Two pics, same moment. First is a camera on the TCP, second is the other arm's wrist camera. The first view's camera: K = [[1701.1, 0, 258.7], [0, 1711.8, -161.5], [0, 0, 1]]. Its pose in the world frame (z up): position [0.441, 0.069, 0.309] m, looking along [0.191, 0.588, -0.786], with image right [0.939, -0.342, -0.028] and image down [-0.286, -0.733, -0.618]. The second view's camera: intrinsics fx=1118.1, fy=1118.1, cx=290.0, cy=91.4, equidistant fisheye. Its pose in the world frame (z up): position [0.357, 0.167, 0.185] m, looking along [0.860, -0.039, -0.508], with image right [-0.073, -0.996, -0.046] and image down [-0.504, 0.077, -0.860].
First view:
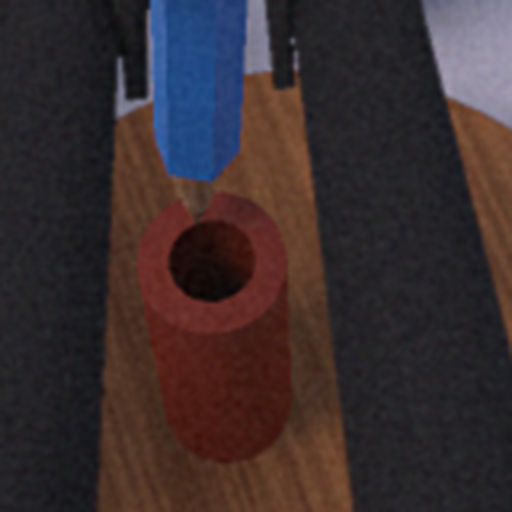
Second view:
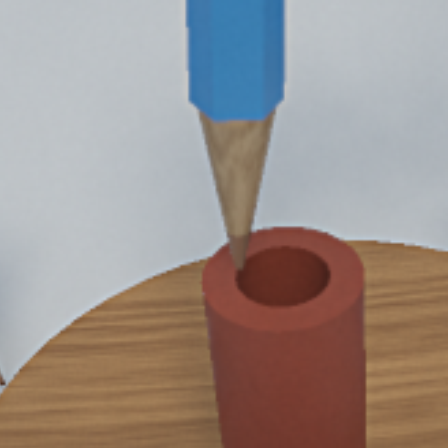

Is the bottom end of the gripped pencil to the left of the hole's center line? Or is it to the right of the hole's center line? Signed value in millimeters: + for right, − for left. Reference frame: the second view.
-5
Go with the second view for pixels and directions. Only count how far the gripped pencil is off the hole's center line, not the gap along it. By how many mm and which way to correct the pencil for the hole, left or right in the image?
5 mm right
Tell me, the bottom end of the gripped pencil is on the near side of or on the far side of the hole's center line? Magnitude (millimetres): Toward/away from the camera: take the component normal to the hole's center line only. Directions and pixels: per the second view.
0 mm
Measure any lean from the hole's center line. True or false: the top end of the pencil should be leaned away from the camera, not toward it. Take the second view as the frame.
False
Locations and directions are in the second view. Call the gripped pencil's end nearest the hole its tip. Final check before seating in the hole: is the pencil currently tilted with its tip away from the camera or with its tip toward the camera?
It is tilted with its tip 3° toward the camera.
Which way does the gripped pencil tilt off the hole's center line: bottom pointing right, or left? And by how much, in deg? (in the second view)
4 degrees left
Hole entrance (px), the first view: (211, 260)
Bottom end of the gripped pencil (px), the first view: (196, 219)
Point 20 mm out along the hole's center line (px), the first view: (203, 191)
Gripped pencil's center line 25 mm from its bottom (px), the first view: (197, 136)
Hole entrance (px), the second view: (282, 275)
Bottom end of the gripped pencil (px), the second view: (239, 266)
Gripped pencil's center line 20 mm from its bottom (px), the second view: (237, 123)
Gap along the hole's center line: 2 mm
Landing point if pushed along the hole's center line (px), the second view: (240, 280)
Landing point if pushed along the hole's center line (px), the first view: (197, 227)
